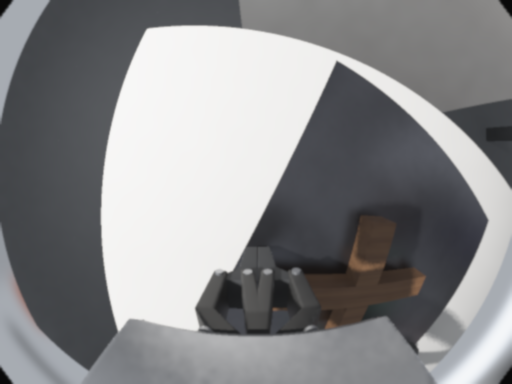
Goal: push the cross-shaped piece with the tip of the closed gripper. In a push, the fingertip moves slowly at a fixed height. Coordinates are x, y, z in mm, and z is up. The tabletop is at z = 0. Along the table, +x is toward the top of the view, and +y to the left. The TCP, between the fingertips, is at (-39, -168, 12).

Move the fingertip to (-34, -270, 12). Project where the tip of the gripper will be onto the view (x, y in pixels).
(379, 245)

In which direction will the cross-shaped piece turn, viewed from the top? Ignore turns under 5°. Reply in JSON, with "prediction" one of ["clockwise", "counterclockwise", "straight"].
{"prediction": "clockwise"}
